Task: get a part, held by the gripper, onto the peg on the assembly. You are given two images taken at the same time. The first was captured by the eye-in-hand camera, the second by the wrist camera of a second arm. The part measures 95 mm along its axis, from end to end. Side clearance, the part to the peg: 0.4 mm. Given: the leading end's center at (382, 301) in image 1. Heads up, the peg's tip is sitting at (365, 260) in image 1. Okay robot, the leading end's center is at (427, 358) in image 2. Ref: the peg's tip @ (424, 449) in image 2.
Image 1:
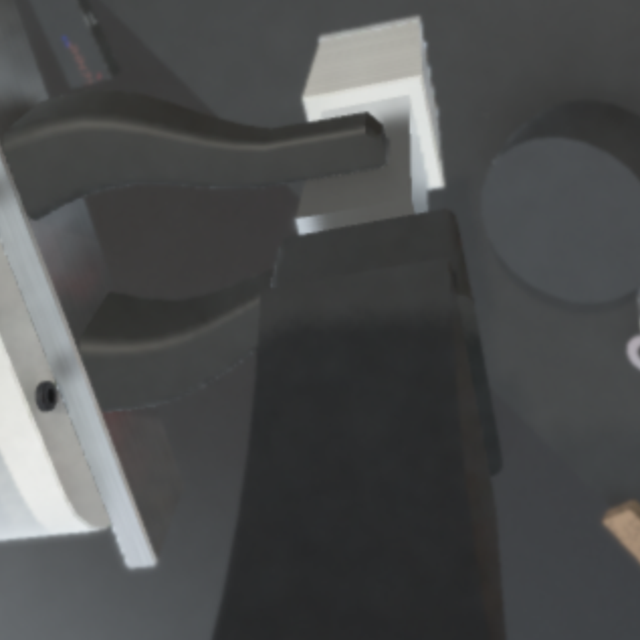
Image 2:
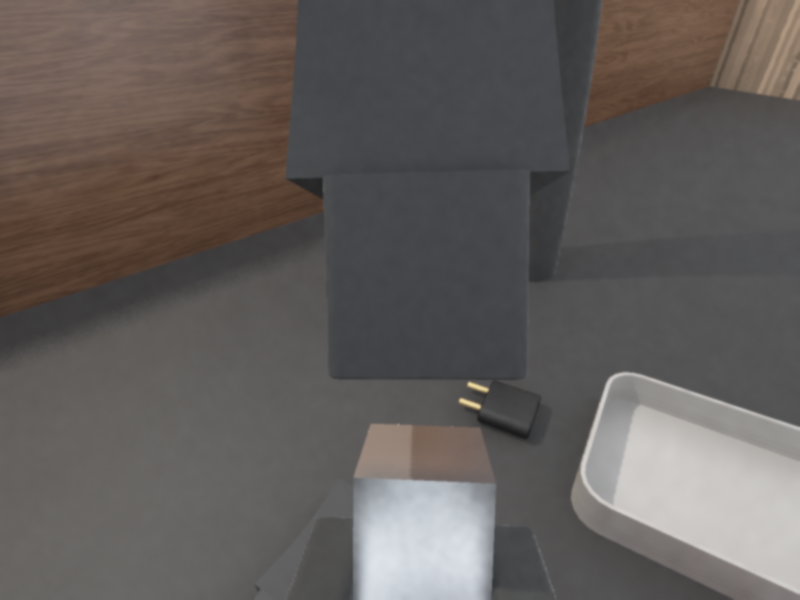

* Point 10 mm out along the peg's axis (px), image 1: (362, 295)
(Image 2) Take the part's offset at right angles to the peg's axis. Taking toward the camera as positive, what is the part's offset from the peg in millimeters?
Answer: -3 mm
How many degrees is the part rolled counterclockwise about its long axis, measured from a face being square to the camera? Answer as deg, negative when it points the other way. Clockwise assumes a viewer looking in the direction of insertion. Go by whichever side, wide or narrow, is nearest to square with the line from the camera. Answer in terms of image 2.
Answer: -1
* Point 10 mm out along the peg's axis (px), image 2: (426, 378)
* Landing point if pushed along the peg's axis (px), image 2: (425, 441)
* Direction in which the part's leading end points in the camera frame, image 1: [0.04, -0.35, 0.94]
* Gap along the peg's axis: 12 mm
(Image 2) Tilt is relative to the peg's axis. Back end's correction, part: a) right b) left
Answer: a
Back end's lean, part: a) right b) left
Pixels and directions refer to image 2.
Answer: b
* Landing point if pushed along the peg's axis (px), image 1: (383, 258)
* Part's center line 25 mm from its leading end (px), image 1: (383, 412)
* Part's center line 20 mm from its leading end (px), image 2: (426, 213)
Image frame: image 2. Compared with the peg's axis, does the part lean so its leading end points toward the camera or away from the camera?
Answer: Toward
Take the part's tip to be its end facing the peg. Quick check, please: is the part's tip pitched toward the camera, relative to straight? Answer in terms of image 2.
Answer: Yes
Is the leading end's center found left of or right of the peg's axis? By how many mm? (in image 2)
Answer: 0 mm
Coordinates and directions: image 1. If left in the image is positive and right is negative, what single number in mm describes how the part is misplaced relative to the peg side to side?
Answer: -3 mm
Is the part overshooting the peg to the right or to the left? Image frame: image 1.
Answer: right
